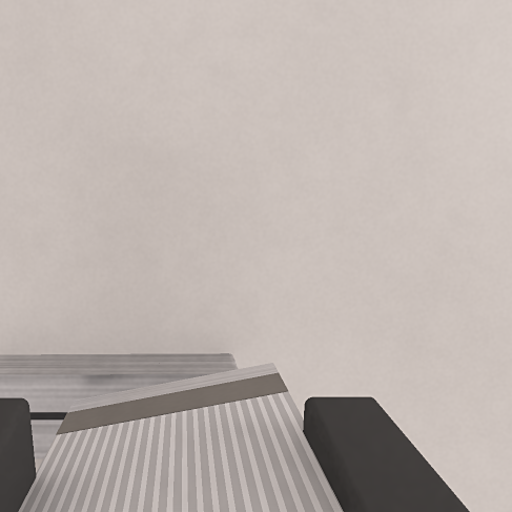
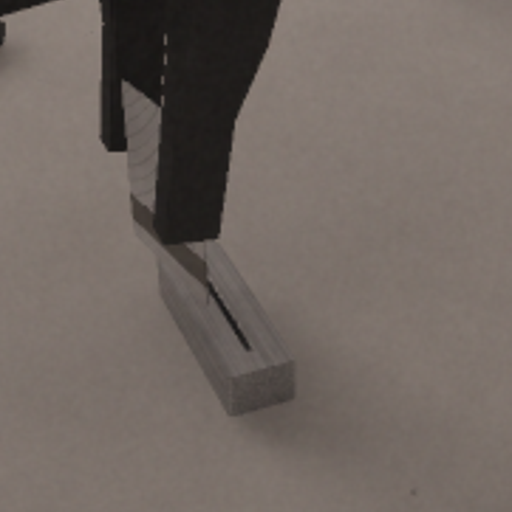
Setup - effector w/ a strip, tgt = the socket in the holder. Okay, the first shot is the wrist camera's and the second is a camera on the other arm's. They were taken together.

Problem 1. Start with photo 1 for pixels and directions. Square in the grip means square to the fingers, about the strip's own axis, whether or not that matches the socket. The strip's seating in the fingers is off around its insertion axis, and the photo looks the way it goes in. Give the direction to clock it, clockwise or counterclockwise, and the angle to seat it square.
clockwise, 10.9°
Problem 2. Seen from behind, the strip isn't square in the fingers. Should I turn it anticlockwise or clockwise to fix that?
clockwise
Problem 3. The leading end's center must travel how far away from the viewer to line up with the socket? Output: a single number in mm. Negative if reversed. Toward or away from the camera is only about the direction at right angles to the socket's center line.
9
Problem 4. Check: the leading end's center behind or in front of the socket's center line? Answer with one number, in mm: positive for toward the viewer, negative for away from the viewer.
9
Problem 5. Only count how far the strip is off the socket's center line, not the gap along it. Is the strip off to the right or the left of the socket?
It's off to the right.
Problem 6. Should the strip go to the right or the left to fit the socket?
It should go to the left.
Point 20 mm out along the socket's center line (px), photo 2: [216, 217]
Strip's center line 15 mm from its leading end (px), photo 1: [170, 434]
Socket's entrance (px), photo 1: [103, 417]
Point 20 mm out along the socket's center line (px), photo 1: [73, 498]
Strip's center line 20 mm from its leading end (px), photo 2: [163, 180]
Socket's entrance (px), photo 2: [221, 304]
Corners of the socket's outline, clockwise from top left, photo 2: [194, 264], [199, 263], [252, 347], [246, 349]
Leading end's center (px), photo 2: [170, 267]
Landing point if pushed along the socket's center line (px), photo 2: [171, 282]
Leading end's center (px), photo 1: [173, 383]
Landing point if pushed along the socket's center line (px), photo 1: [173, 374]
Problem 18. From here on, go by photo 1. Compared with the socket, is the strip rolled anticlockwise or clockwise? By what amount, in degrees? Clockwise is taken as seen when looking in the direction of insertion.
10.9° anticlockwise
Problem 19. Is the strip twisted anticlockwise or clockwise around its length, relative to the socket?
Anticlockwise
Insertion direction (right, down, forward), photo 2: [0.07, 0.86, 0.51]
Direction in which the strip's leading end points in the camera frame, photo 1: [0.03, -0.10, 0.99]
